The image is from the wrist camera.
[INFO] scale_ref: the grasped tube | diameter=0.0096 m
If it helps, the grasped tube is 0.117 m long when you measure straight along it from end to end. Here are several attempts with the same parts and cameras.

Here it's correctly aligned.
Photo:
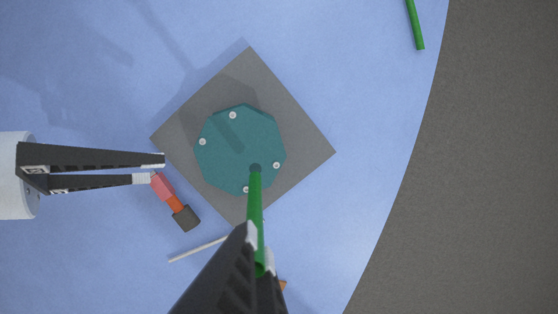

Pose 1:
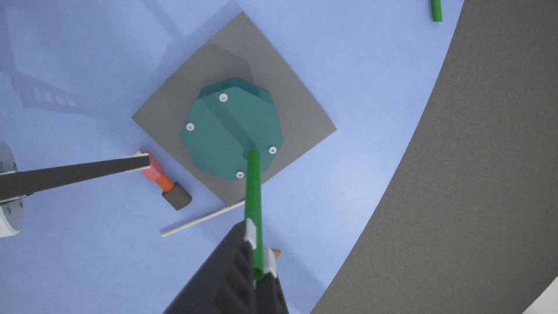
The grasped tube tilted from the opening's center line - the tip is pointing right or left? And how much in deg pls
2° right
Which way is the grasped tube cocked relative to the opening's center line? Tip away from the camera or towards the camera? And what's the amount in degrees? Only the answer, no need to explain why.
3° away
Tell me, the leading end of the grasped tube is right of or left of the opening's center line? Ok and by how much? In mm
3 mm right

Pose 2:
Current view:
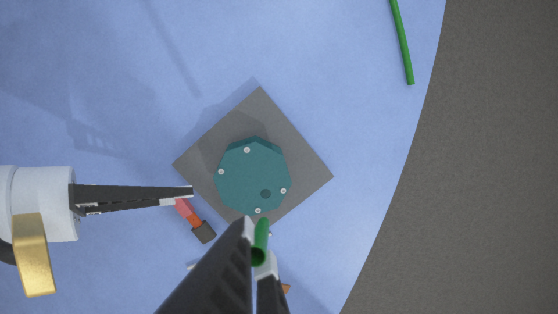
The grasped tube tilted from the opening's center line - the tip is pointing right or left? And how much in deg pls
2° right
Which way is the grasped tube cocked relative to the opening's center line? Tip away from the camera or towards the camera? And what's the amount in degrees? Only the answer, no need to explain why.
22° away
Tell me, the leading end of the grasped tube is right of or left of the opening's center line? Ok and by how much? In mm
3 mm left

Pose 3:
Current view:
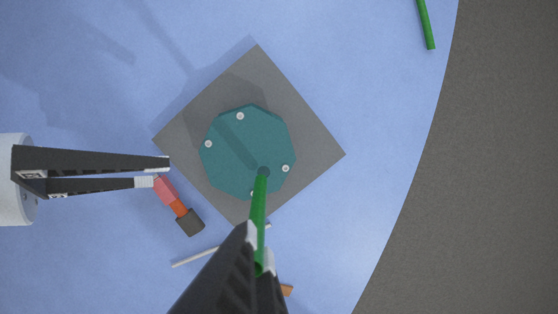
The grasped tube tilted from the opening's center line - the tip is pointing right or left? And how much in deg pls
3° right
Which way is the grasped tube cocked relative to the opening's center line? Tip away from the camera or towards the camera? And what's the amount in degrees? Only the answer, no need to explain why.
1° away
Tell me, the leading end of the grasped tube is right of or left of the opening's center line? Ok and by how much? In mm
2 mm left

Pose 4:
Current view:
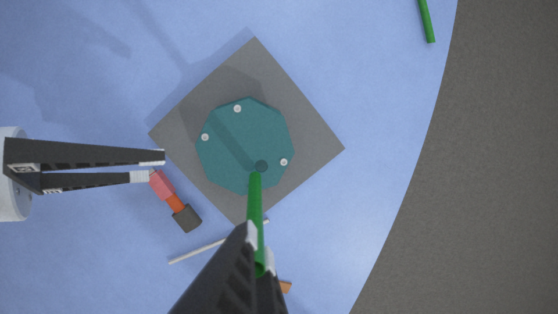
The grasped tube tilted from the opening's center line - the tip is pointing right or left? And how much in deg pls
0°
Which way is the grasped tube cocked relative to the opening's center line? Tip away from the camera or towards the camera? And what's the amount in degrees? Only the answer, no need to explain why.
1° away
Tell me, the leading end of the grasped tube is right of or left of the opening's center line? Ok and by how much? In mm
5 mm left

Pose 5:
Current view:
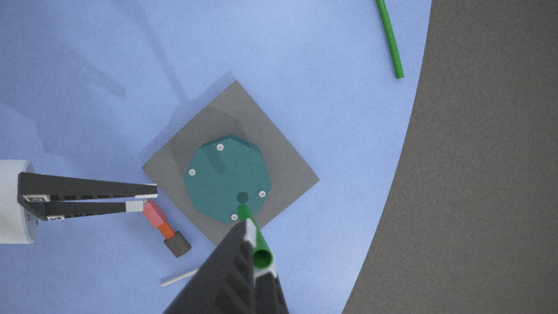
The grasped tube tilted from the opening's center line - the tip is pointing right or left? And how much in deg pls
4° left
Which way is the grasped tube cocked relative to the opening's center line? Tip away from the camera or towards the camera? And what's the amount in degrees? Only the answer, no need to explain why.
11° away
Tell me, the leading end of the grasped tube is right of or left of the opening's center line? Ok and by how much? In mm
0 mm

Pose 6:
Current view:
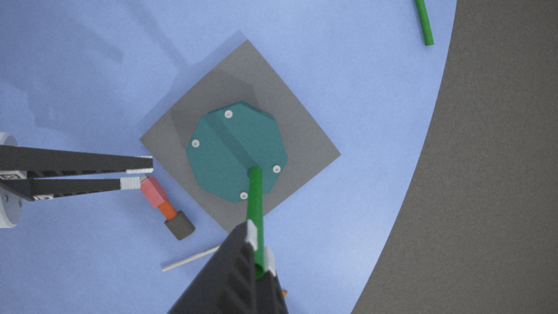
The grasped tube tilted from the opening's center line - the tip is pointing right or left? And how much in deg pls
1° right
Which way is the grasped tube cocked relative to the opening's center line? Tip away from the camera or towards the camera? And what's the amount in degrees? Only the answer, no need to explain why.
3° towards
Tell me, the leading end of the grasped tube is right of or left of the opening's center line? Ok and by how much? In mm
2 mm right

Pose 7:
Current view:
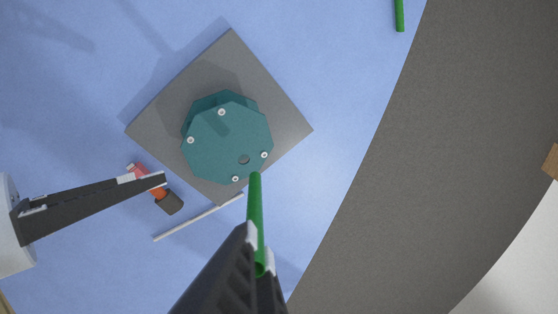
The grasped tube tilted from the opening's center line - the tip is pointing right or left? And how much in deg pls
8° right
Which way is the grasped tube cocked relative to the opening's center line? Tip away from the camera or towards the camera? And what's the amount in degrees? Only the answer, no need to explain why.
20° away
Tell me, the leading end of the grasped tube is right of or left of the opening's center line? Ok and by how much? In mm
3 mm right
